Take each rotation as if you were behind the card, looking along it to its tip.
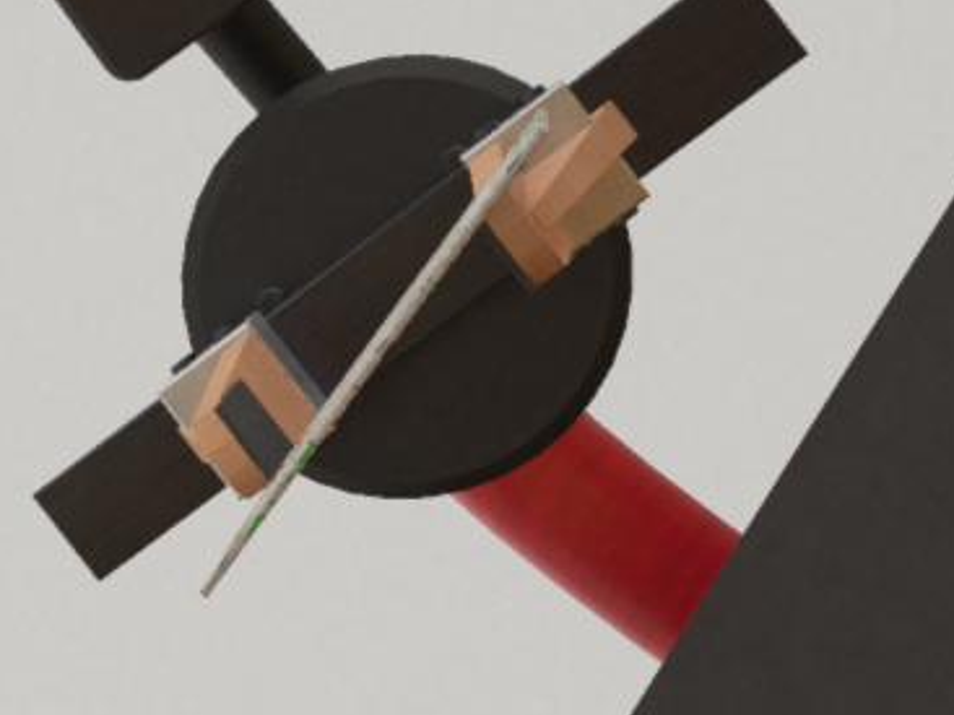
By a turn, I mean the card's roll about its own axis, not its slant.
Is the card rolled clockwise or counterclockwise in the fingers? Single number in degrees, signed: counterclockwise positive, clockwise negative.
-17
